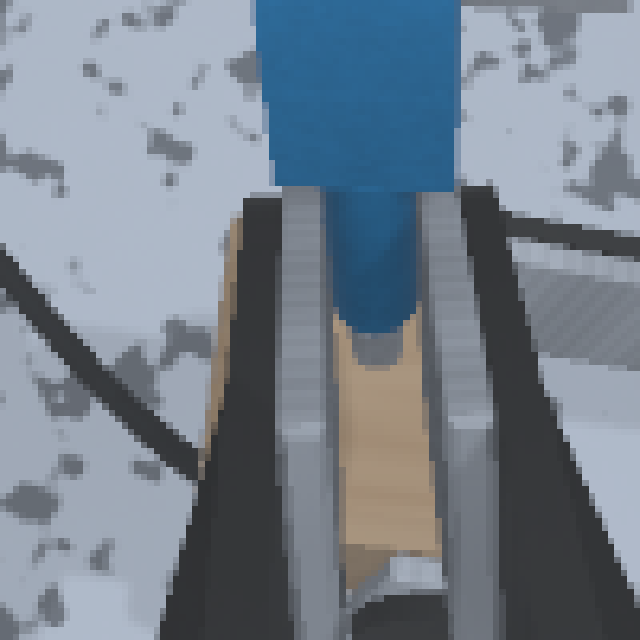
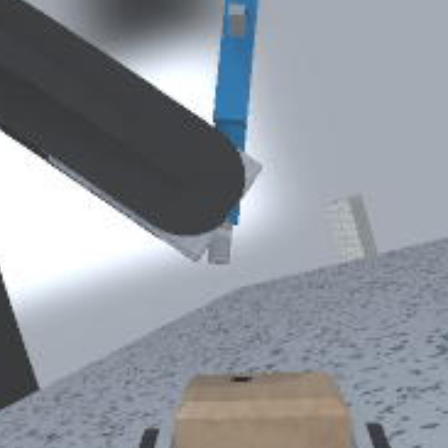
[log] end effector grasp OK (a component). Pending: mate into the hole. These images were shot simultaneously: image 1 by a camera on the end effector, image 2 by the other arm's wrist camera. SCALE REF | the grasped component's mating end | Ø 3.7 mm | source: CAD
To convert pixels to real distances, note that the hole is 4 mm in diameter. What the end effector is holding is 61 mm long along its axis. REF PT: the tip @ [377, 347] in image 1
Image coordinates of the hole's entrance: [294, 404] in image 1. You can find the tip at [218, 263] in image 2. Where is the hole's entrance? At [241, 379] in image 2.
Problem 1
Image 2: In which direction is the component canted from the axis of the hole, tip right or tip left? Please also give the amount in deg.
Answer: Left, 6.0 degrees
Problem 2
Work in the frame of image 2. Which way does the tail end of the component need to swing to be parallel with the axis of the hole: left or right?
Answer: Left
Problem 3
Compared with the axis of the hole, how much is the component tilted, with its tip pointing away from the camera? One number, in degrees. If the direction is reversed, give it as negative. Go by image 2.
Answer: -10.0
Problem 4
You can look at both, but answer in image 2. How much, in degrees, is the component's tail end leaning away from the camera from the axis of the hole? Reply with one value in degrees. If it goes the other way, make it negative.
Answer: 10.0
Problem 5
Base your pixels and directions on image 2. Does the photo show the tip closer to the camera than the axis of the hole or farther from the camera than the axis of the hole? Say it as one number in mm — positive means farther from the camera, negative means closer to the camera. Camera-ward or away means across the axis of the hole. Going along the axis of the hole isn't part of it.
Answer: -4
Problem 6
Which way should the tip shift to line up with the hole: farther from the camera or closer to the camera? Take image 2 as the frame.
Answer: Farther
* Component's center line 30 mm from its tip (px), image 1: [364, 84]
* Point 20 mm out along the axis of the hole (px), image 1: [324, 304]
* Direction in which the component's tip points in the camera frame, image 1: [-0.01, 0.69, 0.72]
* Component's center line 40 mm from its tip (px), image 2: [238, 41]
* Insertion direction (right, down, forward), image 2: [0.02, 0.99, 0.14]
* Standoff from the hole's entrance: 21 mm
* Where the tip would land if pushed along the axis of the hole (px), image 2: [222, 385]
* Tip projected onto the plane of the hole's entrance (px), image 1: [339, 448]
